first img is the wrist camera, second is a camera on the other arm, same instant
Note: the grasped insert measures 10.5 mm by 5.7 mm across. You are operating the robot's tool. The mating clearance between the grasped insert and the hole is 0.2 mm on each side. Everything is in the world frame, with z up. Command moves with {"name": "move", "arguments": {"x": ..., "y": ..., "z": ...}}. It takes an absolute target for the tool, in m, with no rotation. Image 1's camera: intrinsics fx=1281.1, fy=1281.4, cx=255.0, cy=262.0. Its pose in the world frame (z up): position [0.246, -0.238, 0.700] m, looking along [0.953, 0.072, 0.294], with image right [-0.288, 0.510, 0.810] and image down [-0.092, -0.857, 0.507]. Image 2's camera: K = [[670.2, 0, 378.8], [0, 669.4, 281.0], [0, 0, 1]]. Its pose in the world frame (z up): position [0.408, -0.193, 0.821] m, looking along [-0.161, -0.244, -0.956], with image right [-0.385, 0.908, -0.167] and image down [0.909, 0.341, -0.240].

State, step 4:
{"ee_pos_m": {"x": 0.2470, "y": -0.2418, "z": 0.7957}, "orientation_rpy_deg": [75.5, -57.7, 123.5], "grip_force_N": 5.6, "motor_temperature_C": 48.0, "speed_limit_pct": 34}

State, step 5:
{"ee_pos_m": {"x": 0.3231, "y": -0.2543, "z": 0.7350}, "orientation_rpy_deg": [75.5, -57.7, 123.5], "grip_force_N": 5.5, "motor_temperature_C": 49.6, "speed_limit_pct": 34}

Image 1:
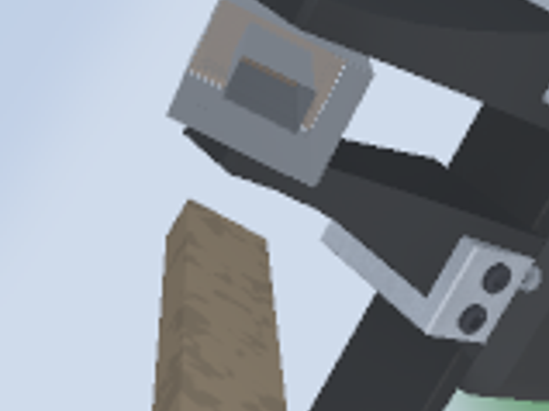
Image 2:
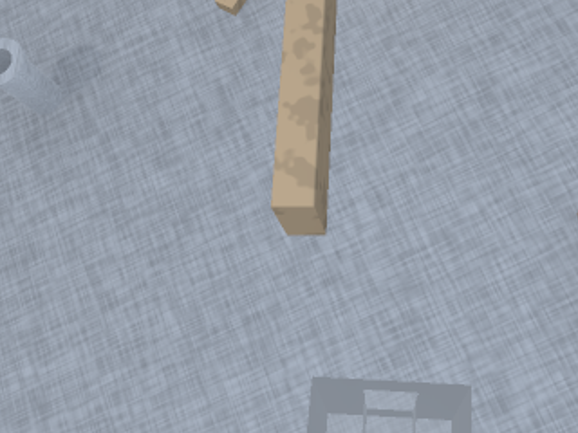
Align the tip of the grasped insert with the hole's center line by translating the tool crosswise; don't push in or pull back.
{"name": "move", "arguments": {"x": 0.3186, "y": -0.2418, "z": 0.7327}}
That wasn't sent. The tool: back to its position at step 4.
{"name": "move", "arguments": {"x": 0.2470, "y": -0.2418, "z": 0.7957}}
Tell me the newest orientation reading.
[75.5, -57.7, 123.5]
